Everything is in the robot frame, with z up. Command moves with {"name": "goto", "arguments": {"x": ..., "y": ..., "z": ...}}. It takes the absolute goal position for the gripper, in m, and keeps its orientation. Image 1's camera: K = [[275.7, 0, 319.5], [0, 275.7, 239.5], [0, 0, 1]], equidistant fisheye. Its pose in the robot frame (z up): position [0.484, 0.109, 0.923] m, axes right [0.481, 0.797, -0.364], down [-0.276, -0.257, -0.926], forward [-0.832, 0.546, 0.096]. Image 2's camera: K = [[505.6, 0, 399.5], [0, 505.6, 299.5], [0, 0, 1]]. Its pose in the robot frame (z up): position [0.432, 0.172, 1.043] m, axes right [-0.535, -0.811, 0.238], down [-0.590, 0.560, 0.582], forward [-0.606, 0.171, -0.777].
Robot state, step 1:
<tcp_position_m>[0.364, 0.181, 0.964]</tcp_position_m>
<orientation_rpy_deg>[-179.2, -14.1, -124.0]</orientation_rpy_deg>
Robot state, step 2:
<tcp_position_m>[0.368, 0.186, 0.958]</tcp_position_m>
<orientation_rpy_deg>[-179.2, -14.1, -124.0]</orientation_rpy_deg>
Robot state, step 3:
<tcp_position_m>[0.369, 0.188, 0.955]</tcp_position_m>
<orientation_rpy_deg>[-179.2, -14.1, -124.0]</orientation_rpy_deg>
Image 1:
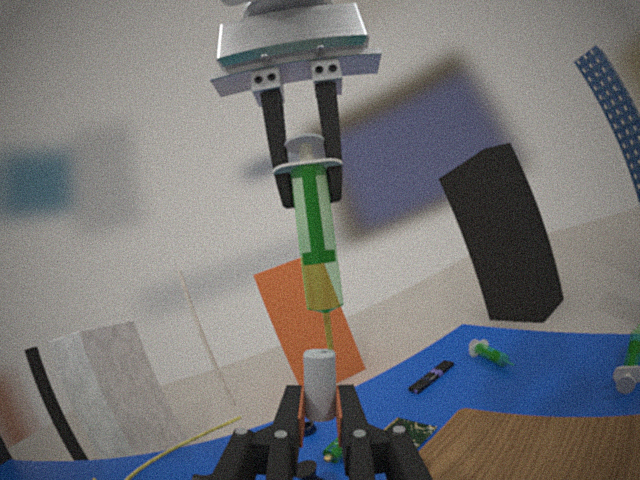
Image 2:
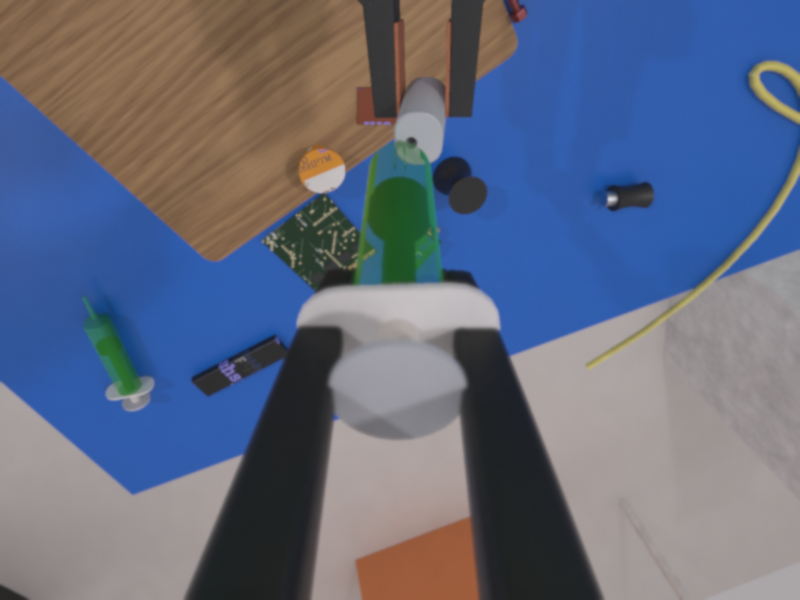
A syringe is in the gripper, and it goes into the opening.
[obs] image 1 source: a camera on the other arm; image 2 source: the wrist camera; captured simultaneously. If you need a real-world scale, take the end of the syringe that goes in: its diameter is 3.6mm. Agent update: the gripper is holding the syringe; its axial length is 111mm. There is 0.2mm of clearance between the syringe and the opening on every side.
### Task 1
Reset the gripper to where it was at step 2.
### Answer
{"name": "goto", "arguments": {"x": 0.368, "y": 0.186, "z": 0.958}}
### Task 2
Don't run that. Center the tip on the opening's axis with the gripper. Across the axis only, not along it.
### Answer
{"name": "goto", "arguments": {"x": 0.367, "y": 0.185, "z": 0.956}}
